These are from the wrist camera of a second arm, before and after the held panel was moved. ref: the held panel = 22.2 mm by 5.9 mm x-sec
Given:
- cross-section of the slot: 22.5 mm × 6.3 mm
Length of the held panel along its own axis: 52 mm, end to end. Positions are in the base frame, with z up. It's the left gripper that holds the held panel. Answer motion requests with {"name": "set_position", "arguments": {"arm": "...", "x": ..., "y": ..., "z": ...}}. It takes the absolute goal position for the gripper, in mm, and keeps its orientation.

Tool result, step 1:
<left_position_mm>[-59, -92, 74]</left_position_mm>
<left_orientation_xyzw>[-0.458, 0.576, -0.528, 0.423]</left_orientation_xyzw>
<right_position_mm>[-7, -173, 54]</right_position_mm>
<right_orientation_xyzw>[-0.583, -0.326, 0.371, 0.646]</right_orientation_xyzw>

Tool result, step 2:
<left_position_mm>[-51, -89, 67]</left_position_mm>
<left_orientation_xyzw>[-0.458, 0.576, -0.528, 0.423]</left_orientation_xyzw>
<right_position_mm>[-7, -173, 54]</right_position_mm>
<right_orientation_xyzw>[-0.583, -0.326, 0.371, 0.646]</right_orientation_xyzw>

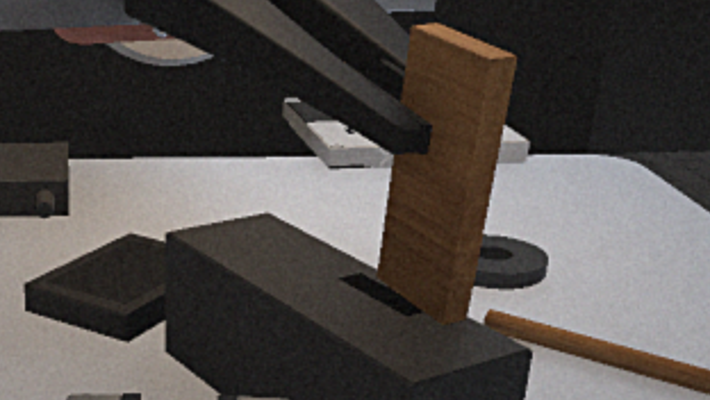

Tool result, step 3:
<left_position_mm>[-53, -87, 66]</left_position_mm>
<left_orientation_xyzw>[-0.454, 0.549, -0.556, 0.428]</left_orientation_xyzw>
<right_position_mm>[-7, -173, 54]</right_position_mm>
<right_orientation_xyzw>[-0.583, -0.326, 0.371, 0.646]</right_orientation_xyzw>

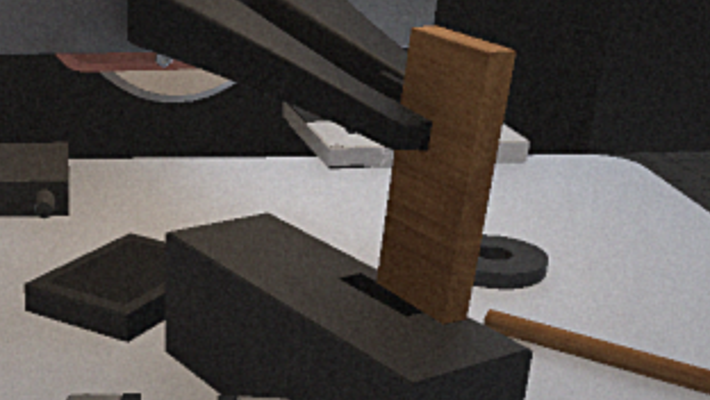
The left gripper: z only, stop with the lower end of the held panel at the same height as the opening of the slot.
{"name": "set_position", "arguments": {"arm": "left", "x": -53, "y": -87, "z": 66}}
